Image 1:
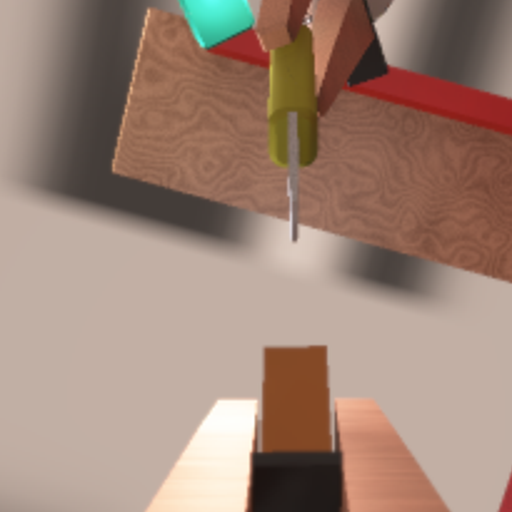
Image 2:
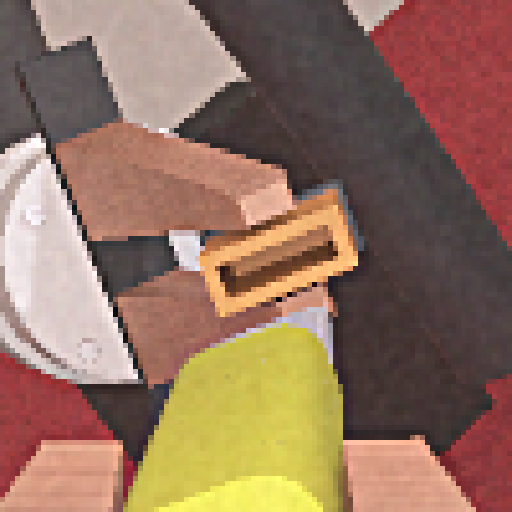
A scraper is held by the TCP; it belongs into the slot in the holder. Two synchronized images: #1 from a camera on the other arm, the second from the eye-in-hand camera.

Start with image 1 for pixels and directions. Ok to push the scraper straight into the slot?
Yes. It's lined up and straight, so guide it straight in.
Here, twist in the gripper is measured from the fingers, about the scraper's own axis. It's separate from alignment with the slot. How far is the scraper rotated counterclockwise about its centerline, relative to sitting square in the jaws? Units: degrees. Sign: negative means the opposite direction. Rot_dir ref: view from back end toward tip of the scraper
21
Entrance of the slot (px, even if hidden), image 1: [295, 401]
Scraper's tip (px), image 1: [294, 222]
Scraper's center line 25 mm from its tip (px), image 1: [293, 175]
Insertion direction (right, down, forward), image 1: [0.00, 0.65, -0.76]
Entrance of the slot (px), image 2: [277, 261]
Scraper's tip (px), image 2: [270, 326]
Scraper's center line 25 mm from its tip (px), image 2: [264, 359]
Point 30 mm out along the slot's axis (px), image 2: [273, 287]
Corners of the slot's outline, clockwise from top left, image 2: [215, 266], [327, 223], [340, 256], [228, 299]
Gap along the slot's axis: 69.5 mm
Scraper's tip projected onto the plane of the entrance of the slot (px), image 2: [282, 260]
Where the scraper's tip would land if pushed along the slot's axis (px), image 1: [296, 405]
